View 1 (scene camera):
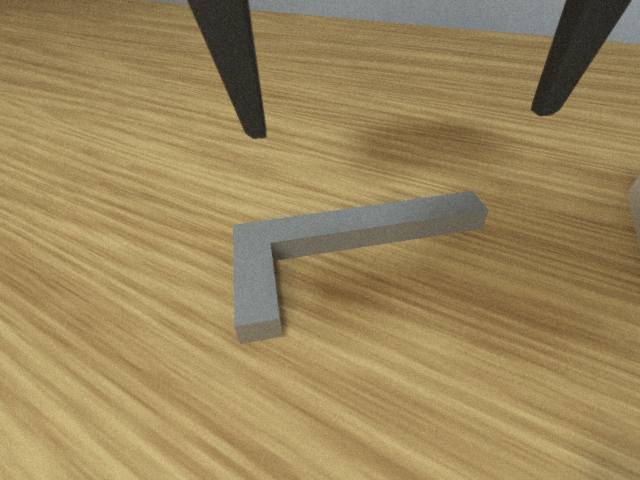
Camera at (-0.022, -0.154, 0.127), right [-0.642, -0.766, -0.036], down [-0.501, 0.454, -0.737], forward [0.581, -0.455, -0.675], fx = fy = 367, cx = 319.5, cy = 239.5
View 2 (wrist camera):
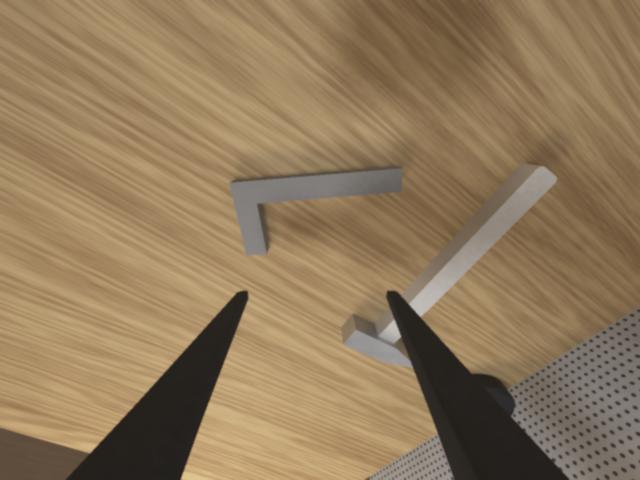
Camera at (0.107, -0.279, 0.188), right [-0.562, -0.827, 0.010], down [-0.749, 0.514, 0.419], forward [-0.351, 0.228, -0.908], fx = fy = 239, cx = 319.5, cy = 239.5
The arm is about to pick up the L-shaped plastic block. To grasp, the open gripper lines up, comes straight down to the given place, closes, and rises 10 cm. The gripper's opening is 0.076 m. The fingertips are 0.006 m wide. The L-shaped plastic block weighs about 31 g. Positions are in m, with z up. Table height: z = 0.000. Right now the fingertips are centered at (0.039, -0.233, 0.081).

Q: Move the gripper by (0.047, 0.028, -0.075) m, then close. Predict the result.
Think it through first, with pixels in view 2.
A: Open fingertips: (207, 211) and (303, 211)
Their height above the table: 0.006 m
Way in: clear.
The fingers overlap it by 0.006 m from their tips.
Width at the pads: 0.016 m
Once gripped, the pads press on it about 5° from head-on.
Weight: about 31 g
Center of mass: (299, 197), 0.041 m horizontally from the middle of where it's gripped
The pads can hold that.
Answer: It's held firmly, and lifts cleanly.

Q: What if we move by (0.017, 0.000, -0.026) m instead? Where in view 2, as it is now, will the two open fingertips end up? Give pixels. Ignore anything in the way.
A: (241, 250) and (363, 250)

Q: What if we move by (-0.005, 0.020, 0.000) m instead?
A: (228, 315) and (360, 315)

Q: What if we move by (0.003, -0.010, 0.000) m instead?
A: (258, 281) and (400, 281)

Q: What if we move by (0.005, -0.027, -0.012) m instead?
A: (284, 253) and (418, 253)
